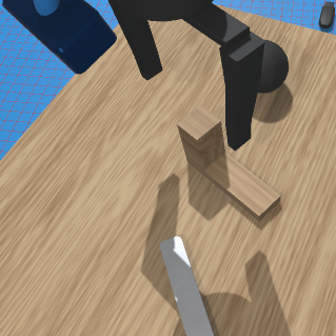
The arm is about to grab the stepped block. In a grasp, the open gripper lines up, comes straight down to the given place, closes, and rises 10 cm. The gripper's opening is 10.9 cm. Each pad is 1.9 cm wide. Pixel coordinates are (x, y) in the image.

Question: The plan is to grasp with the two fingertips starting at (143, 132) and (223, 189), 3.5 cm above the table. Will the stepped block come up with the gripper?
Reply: No.
